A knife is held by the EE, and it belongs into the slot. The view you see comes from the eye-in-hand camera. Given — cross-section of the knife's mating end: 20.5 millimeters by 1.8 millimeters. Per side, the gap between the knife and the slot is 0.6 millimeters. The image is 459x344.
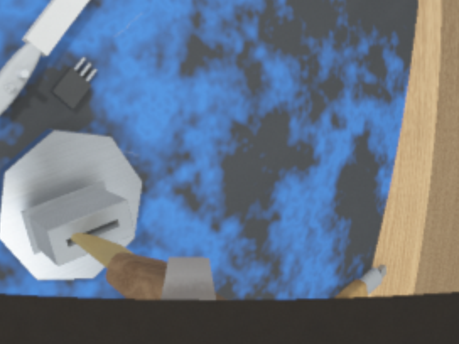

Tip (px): (87, 235)
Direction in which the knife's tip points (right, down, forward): [-0.53, -0.21, 0.82]
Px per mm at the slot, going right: 2.5
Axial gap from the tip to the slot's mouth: 0.2 mm
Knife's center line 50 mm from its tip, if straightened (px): (158, 280)
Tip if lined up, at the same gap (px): (93, 233)
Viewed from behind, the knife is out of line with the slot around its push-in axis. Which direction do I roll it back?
Counterclockwise
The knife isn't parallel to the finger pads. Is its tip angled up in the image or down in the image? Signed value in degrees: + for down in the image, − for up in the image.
-3
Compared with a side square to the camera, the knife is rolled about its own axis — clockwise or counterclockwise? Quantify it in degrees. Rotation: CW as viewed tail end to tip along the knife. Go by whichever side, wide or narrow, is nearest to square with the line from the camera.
Counterclockwise, 21 deg
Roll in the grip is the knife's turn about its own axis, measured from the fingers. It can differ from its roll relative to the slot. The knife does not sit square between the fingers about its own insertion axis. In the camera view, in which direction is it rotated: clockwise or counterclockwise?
Clockwise
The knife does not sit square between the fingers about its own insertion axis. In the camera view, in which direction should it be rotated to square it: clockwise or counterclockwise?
Counterclockwise
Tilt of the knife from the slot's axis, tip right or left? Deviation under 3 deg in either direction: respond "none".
none
